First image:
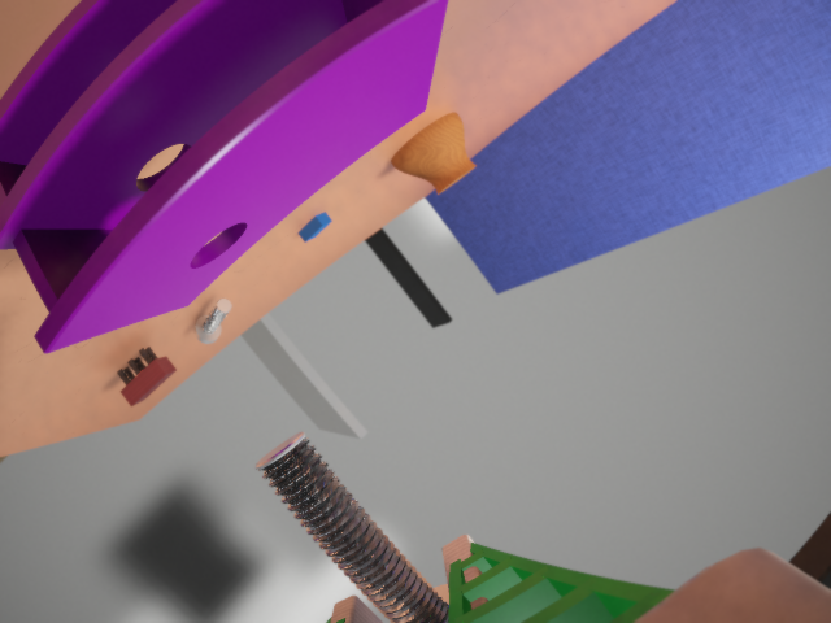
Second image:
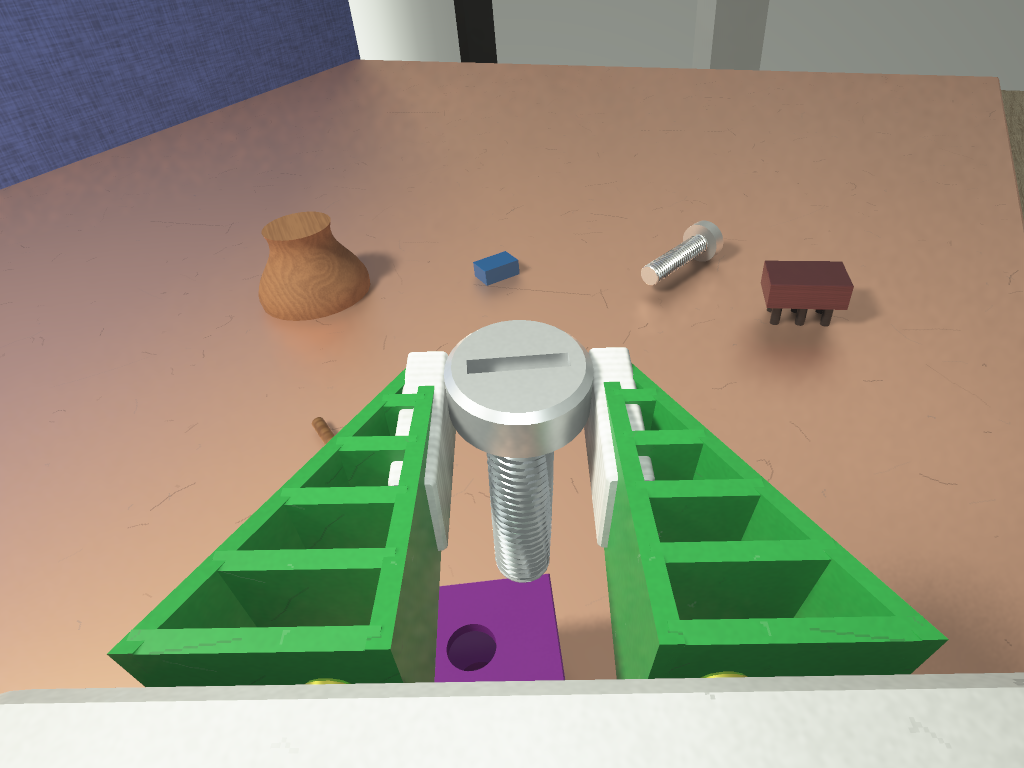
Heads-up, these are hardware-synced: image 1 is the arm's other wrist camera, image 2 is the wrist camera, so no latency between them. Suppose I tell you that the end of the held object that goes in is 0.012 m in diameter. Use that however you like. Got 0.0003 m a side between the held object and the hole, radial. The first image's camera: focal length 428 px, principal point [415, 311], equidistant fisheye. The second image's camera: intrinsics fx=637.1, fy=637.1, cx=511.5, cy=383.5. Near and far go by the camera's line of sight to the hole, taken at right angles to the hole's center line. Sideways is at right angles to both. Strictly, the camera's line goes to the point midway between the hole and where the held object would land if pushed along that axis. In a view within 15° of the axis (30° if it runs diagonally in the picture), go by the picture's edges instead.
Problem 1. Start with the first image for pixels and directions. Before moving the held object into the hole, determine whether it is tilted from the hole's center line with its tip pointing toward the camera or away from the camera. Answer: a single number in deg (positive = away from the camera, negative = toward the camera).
5.6
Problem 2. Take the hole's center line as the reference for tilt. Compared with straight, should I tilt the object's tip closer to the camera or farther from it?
Closer to the camera.
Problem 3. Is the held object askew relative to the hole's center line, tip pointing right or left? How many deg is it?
5.7° right
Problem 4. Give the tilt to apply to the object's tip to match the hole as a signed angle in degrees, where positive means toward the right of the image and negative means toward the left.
-5.7°
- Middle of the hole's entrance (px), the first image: [218, 245]
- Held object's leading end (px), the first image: [278, 448]
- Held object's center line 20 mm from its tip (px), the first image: [342, 529]
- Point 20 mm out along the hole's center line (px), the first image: [286, 335]
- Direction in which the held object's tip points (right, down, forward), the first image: [-0.57, -0.82, -0.02]
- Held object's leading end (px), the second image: [522, 558]
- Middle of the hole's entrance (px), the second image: [471, 646]
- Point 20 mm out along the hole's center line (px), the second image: [461, 600]
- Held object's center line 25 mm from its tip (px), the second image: [521, 490]
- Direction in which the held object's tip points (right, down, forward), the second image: [0.02, 0.70, 0.71]
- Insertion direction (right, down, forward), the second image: [0.08, 0.79, 0.61]
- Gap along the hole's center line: 35.0 mm
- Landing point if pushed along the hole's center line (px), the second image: [532, 645]
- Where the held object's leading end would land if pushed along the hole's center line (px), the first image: [160, 300]
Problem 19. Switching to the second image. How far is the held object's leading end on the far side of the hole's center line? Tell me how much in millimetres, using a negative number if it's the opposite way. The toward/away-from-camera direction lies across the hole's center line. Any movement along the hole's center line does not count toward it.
-2.9
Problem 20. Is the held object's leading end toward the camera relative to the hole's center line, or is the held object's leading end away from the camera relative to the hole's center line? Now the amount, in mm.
2.9 mm toward
